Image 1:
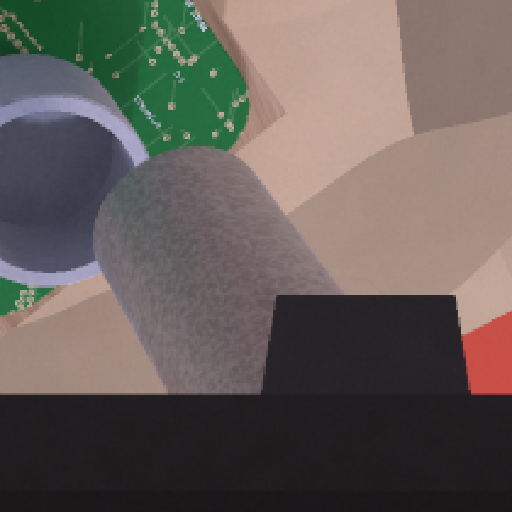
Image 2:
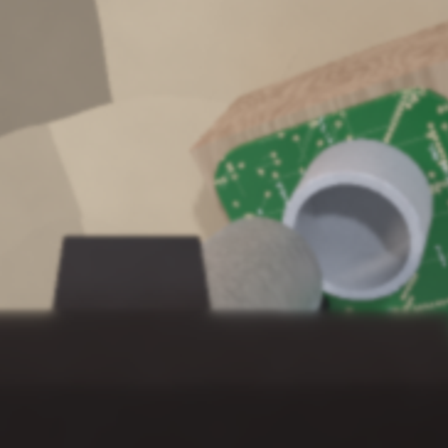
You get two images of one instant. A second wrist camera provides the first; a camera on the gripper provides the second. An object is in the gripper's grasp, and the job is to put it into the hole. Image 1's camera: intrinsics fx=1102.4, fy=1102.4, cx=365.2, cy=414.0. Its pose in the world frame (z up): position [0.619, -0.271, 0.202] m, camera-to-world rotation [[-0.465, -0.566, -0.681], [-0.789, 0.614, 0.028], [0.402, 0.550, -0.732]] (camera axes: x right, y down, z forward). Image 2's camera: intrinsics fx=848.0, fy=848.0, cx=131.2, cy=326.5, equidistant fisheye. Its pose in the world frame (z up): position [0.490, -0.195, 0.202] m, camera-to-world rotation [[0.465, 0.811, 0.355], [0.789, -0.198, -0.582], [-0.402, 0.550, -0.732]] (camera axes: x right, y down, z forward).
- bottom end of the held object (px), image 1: [181, 226]
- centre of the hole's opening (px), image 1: [53, 195]
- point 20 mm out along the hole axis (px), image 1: [84, 260]
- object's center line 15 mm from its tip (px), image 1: [227, 297]
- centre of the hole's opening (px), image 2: [351, 238]
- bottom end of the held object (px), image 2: [261, 278]
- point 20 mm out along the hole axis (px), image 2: [329, 291]
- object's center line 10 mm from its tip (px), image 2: [242, 297]
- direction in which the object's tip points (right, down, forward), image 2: [0.46, -0.37, 0.80]
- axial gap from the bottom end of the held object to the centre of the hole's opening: 18.8 mm
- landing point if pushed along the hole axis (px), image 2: [288, 231]
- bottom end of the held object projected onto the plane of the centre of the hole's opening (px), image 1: [143, 169]
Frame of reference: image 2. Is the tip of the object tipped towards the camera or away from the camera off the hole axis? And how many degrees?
9 deg away
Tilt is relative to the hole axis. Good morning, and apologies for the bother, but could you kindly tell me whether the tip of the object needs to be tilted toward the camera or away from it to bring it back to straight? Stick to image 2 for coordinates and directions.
Toward
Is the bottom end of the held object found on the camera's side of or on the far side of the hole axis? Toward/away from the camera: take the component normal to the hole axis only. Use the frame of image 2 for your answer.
far side
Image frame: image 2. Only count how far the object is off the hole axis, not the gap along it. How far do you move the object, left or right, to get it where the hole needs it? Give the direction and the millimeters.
11.9 mm right
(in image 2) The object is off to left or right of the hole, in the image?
Left
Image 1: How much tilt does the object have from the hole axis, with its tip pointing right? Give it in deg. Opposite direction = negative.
-1
